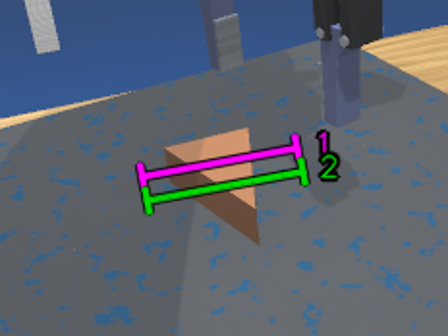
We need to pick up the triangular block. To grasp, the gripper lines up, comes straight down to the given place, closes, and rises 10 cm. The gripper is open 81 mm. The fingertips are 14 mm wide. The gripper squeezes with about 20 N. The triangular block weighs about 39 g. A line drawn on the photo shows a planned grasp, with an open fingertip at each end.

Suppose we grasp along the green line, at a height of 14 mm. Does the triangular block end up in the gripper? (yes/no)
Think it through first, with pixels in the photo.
Open fingertips: (147, 200) and (302, 171)
Way in: clear.
The fingers overlap it by 8 mm from their tips.
Width at the pads: 26 mm
Once gripped, the pads press on it about 15° from head-on.
Weight: about 39 g
Center of mass: (223, 176), 15 mm horizontally from the middle of where it's gripped
The pads can hold that.
Answer: yes
